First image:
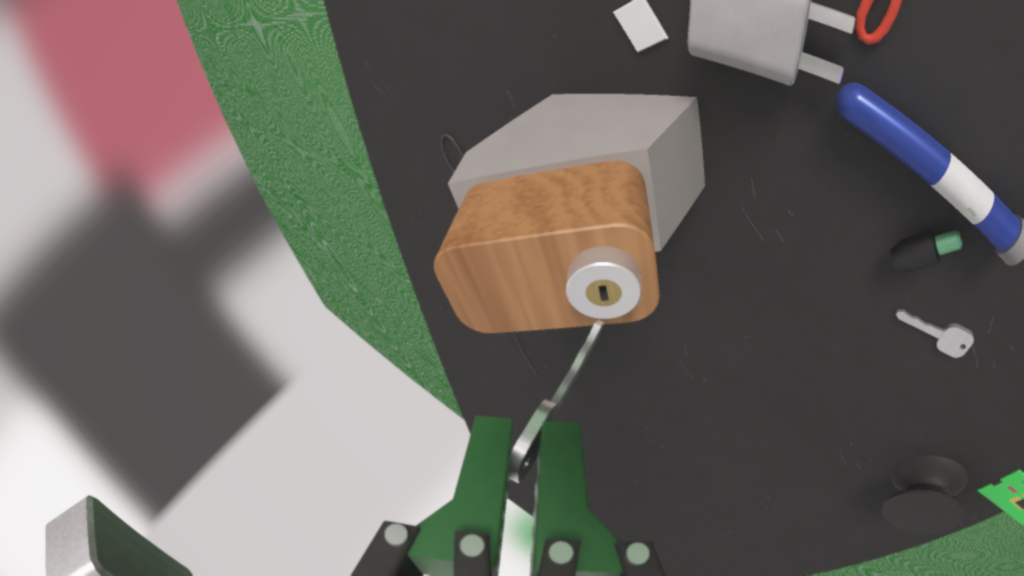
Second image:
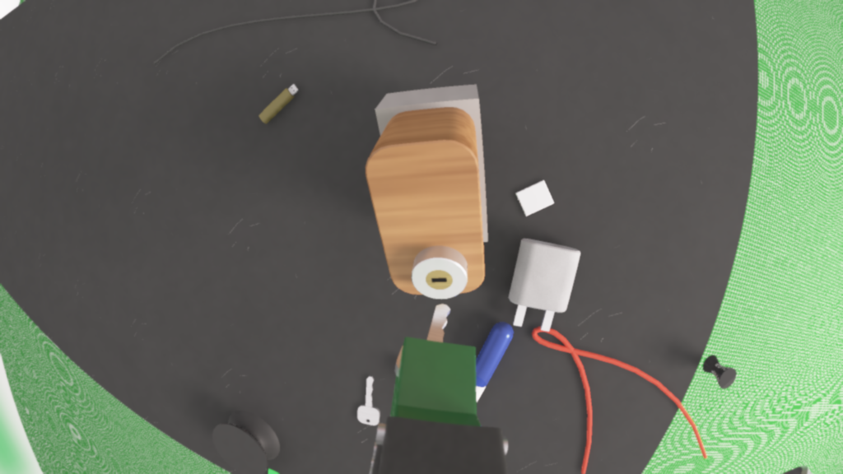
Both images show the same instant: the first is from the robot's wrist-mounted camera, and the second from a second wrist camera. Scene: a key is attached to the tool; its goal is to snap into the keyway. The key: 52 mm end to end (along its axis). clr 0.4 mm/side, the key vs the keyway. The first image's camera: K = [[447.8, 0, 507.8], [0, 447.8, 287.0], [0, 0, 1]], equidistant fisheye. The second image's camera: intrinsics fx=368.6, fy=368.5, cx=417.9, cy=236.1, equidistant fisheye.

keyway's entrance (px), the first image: (603, 293)
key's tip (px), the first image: (600, 323)
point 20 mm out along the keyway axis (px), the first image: (602, 339)
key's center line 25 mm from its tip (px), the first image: (563, 389)
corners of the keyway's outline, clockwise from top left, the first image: (598, 285), (606, 285), (609, 300), (601, 301)
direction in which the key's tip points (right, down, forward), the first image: [0.50, -0.67, 0.55]
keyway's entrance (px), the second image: (439, 280)
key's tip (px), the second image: (443, 306)
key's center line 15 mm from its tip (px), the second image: (439, 323)
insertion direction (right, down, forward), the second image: [0.11, -0.59, 0.80]
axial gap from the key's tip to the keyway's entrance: 16.3 mm
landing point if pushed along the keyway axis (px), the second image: (446, 279)
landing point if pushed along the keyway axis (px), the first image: (601, 286)
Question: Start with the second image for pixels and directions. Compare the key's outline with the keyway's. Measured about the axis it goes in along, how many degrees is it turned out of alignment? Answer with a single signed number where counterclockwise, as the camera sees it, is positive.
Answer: -17 degrees
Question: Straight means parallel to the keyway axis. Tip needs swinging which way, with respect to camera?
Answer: Toward the camera.
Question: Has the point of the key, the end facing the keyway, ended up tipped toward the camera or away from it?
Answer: Away from it
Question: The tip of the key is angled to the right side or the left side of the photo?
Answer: It is angled to the right side.
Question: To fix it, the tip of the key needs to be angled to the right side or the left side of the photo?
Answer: It needs to be angled to the left side.
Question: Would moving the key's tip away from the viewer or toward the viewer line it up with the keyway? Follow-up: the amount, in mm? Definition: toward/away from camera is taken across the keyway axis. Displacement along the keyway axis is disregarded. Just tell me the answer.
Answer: 0.6 mm away
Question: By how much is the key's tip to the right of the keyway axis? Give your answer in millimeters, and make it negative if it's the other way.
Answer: 3.0
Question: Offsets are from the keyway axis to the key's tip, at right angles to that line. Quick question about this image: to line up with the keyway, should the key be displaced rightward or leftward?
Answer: It should be displaced leftward.
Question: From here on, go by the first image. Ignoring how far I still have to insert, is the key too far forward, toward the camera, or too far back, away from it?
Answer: It's too far forward.
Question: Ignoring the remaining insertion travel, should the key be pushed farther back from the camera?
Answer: Yes.
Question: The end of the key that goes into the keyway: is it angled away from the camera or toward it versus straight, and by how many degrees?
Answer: Toward the camera, 5°
